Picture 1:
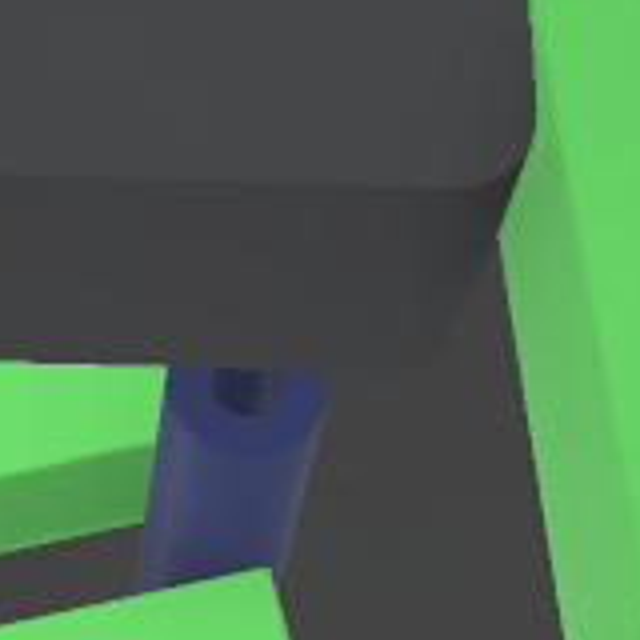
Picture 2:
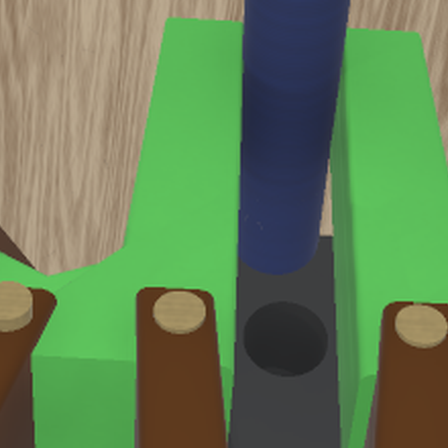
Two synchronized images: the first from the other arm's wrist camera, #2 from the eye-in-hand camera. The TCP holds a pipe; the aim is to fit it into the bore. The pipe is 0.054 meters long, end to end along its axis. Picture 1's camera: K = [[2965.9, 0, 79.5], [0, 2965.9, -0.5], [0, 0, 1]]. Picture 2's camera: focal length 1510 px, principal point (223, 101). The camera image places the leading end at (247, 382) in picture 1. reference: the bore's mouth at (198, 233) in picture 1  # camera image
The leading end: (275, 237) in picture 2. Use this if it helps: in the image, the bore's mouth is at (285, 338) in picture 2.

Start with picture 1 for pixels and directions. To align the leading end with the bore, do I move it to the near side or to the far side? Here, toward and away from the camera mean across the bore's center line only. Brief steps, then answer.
Picture 1: leading end at (247, 382), bore at (198, 233)
Picture 2: leading end at (275, 237), bore at (285, 338)
Let g be the gap along the axis, d the offset away from picture 1's camera, and s the offset to the right in picture 1
s ≈ 5.0 mm
In picture 1 it looks 9.2 mm out along the axis: 0.44 g - 0.9 d + 0.03 s = 9.2
In picture 2 it looks 12.2 mm out along the axis: 0.51 g + 0.43 d + 0.75 s = 12.2
Solving: g = 17.7 mm, d = -1.4 mm
Answer: Far side

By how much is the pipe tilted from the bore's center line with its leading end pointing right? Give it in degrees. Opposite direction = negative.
0

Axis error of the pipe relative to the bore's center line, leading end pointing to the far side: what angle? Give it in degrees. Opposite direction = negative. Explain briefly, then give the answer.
Leading end at (247, 382)
30 mm back along its center line: (212, 551)
If it were straight, that would be at (212, 536)
The difference has a component of 14.2 px to the near side
At about 12.52 px/mm, that's 14.2 / 12.52 = 1.1 mm
Its tail end leans asin(1.1 / 30) = 2° that way, so its leading end points to the far side
Answer: 2

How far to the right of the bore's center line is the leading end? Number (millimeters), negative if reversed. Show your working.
Leading end at (247, 382), bore at (198, 233)
Gap along the axis ≈ 17.9 mm
Pushed straight in, it lands at (272, 269)
Its miss has a component of 79.9 px right
Scale that way ≈ 16.09 px/mm
Offset = 79.9 / 16.09 = 5.0 mm
Answer: 5.0
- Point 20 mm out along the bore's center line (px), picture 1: (176, 361)
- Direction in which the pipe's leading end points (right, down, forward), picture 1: [0.04, -0.54, -0.84]
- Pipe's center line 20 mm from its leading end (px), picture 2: (284, 143)
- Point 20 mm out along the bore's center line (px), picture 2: (300, 257)
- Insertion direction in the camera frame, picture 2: [-0.06, 0.63, 0.78]
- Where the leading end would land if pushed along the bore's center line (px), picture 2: (263, 310)
